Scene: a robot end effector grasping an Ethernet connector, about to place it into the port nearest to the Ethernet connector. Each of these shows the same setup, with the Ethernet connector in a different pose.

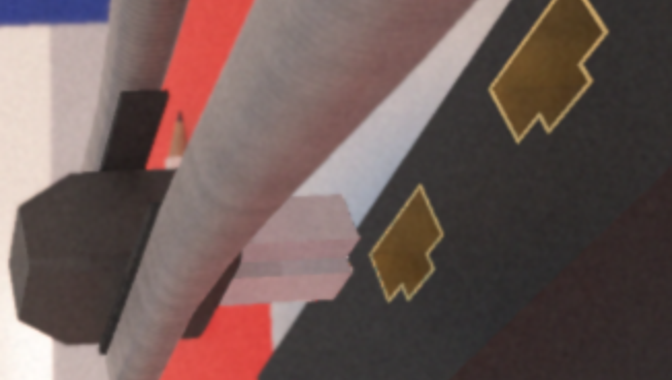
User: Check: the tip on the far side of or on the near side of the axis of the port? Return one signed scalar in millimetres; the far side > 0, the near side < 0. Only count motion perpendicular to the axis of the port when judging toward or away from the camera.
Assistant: 0
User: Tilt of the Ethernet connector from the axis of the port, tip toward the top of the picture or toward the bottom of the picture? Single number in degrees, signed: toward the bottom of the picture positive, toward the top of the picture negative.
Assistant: 0
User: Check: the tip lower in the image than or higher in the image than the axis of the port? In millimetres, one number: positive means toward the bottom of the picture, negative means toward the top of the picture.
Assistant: 0
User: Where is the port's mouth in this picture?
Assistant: (404, 245)

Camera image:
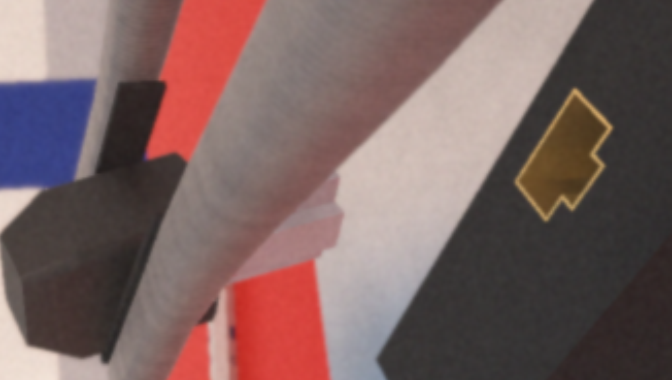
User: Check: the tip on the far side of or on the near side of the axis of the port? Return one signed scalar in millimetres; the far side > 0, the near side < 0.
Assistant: 3
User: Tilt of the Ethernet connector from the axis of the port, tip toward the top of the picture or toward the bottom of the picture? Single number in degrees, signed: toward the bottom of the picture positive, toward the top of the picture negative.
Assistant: -13
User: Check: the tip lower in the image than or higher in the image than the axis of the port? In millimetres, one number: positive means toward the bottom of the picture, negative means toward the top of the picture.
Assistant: 4
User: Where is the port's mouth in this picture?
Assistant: (560, 156)

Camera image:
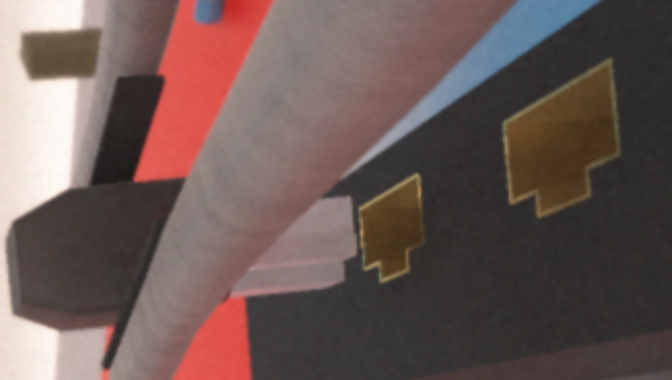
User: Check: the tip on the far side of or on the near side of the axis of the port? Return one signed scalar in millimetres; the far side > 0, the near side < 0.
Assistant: 4
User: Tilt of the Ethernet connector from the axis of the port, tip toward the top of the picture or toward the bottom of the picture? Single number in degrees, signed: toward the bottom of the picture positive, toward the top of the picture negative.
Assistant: -2
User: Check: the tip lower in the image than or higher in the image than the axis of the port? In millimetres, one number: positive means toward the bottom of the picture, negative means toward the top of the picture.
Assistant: 1
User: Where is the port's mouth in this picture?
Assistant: (390, 224)

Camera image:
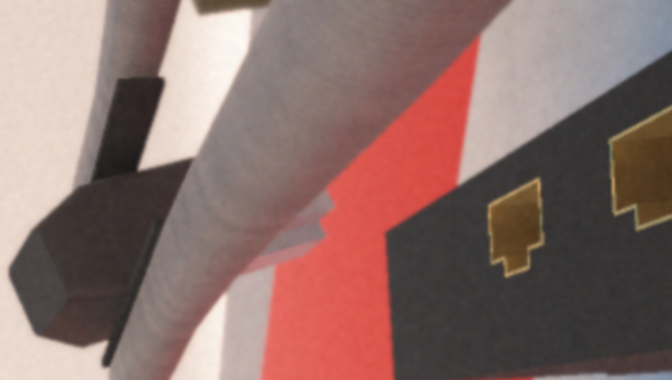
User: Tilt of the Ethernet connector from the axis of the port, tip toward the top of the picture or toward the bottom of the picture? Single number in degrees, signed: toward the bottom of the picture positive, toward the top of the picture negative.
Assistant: -9
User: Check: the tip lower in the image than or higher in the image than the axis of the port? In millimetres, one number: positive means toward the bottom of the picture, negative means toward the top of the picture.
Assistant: -4
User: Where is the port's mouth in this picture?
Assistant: (514, 223)

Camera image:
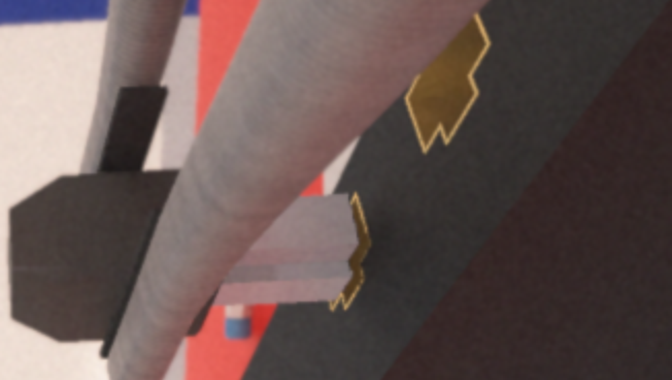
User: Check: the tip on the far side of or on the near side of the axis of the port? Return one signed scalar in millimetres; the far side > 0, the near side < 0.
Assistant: -3
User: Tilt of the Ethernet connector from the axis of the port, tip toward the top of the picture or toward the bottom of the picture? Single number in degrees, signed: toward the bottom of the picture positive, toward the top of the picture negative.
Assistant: -1
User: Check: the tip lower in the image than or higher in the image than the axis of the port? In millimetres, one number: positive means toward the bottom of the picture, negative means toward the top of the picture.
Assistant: -1
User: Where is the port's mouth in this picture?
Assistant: (343, 254)

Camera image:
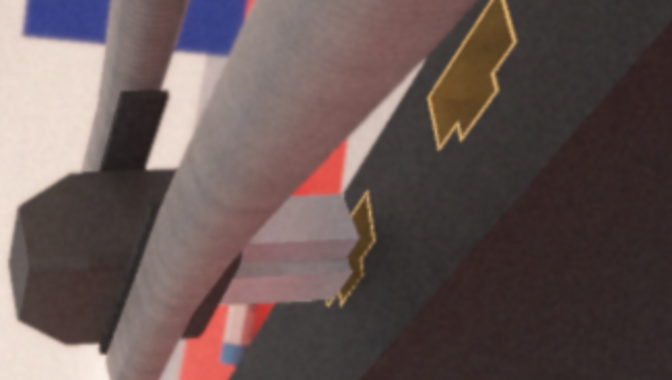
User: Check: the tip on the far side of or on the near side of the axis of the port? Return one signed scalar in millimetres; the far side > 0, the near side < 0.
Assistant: -1
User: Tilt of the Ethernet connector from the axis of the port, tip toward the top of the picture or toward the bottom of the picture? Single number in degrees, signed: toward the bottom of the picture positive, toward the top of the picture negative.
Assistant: -8
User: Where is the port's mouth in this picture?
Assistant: (347, 251)

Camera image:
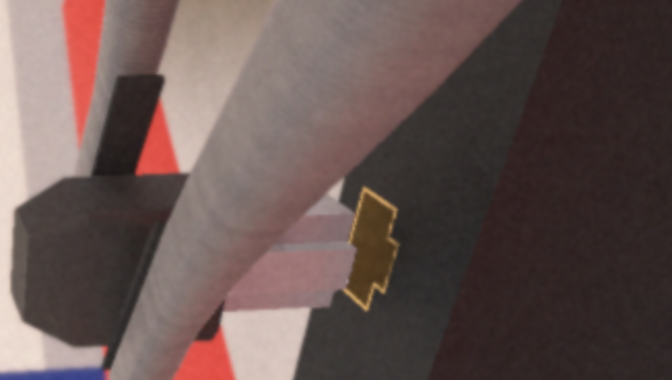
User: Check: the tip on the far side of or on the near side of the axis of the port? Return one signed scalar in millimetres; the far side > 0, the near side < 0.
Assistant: 0
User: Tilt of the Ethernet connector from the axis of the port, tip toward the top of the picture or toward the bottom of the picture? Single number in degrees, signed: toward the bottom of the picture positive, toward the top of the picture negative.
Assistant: 0
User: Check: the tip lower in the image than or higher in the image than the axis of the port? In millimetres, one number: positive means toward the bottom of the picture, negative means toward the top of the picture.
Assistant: 0
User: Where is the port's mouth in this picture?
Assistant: (365, 249)
